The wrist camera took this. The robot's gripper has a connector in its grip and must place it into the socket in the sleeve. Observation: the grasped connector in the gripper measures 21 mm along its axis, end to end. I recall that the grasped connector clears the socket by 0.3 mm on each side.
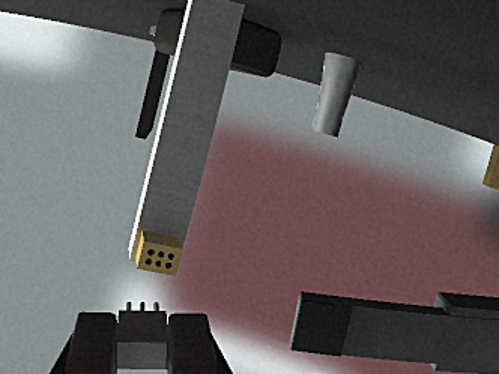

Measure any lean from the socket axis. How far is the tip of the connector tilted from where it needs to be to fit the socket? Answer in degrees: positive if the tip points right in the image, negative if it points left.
+3°

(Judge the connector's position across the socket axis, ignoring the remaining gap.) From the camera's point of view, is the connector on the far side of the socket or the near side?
The near side

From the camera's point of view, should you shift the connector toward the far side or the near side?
The far side

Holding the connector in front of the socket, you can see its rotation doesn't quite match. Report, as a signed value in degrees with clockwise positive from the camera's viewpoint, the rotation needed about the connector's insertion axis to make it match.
+13 degrees

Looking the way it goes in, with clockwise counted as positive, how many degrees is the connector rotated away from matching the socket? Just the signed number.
-13

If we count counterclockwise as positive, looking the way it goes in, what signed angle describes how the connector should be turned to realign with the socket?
-13°

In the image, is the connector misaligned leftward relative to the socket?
Yes
